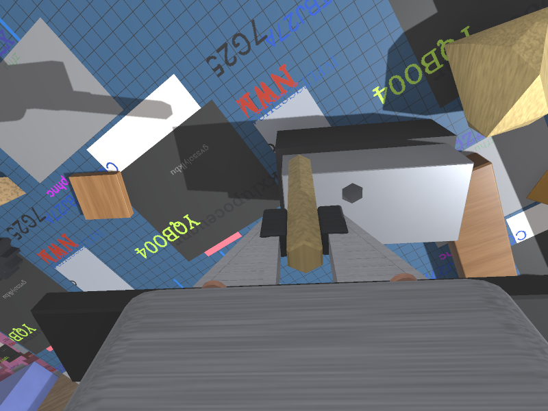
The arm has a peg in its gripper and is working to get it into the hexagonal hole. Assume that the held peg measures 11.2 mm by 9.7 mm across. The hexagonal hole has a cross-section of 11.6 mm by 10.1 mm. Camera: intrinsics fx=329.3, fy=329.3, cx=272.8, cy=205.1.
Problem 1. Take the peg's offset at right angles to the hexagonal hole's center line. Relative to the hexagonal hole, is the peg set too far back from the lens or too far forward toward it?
Too far forward toward the lens, 25.5 mm.
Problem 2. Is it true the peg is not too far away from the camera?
Yes
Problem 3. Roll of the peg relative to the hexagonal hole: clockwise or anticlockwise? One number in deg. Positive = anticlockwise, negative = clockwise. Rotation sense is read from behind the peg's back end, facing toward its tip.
0
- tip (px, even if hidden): (299, 165)
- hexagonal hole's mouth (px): (352, 193)
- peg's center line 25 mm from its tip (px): (301, 189)
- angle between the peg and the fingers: 0°
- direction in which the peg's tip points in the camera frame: [0.05, -0.47, 0.88]
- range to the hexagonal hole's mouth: 17.2 cm
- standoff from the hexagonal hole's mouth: 9.6 mm
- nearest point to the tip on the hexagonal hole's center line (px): (355, 202)
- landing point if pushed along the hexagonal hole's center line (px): (299, 158)
